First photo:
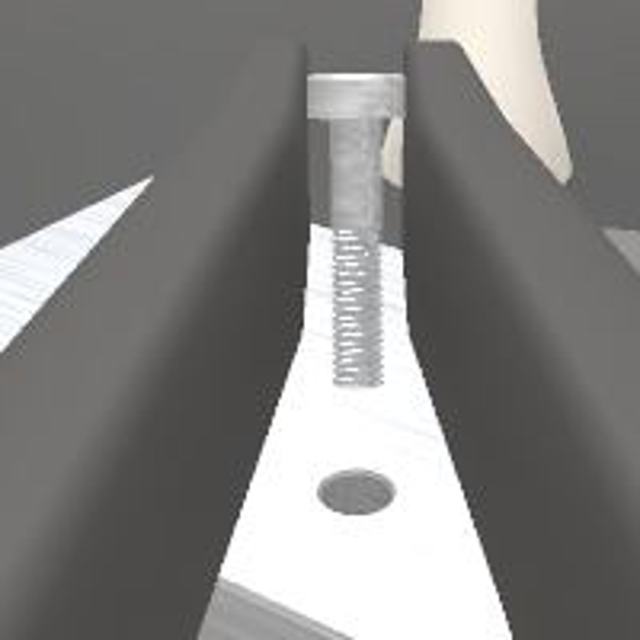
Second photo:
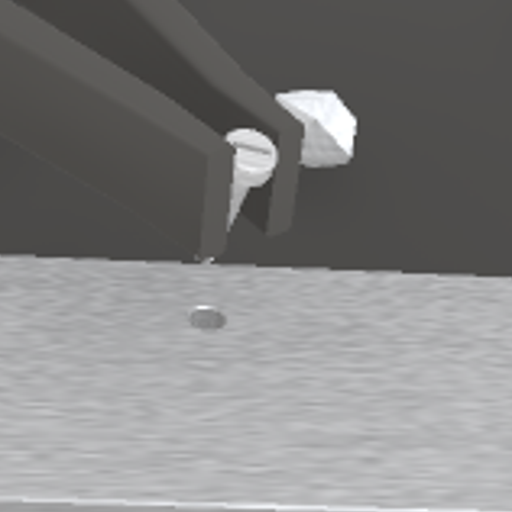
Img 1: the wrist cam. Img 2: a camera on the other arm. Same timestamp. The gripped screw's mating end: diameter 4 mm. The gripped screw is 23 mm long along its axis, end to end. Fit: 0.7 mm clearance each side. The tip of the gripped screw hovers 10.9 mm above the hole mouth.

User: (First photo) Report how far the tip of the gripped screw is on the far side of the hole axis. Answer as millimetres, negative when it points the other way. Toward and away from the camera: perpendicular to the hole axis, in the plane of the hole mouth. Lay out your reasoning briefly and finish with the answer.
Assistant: The first photo: leading end at (357, 384), hole at (356, 491)
The second photo: leading end at (203, 252), hole at (207, 317)
Let g be the gap along the axis, d the offset away from the first photo's camera, and s the offset to the right in the first photo
s ≈ 0.1 mm
In the first photo it looks 7.7 mm out along the axis: 0.82 g + 0.57 d = 7.7
In the second photo it looks 9.6 mm out along the axis: 0.78 g - 0.48 d - 0.39 s = 9.6
Solving: g = 11.0 mm, d = -2.3 mm
=> -2.3
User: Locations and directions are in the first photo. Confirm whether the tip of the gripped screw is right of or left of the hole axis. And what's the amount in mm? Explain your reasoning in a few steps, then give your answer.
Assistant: Leading end at (357, 384), hole at (356, 491)
Gap along the axis ≈ 10.9 mm
Pushed straight in, it lands at (357, 509)
Its miss has a component of 1.1 px right
Scale that way ≈ 12.9 px/mm
Offset = 1.1 / 12.9 = 0.1 mm
=> 0.1 mm right
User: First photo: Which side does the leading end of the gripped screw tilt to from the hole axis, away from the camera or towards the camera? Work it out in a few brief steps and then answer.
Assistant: If it were straight, the gripped screw would be seen about 59° from end-on
It's seen about 79° from end-on
Its upper end leans 79 - 59 = 20° away from the camera, so its leading end points towards the camera
=> Towards
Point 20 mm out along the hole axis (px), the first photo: (356, 259)
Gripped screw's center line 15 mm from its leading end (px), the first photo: (356, 182)
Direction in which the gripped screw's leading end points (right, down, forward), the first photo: [0.01, 1.00, -0.02]
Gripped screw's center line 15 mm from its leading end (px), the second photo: (233, 187)
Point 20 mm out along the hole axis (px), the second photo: (218, 208)
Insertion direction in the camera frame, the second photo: [-0.07, 0.75, 0.66]
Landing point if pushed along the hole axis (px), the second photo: (198, 309)
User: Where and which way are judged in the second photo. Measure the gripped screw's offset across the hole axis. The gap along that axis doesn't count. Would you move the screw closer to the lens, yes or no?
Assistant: Yes
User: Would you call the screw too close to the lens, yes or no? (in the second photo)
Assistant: No
